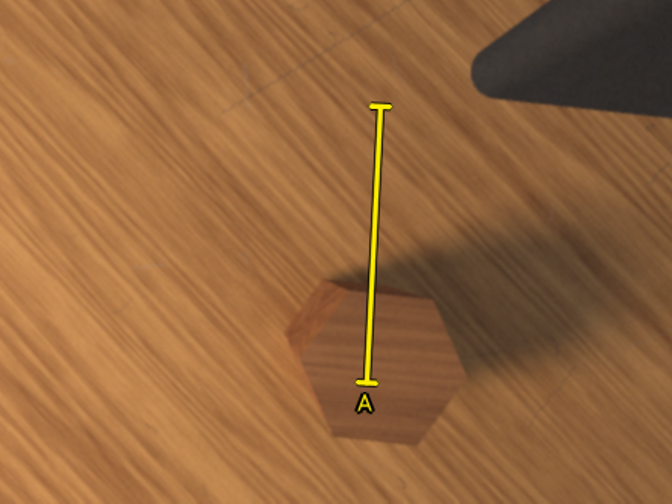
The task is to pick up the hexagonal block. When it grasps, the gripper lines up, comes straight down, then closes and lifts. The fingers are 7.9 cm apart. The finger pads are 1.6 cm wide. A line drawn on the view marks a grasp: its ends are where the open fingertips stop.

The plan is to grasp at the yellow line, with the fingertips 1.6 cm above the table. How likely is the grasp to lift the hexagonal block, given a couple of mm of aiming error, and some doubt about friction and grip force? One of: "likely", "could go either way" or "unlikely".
unlikely
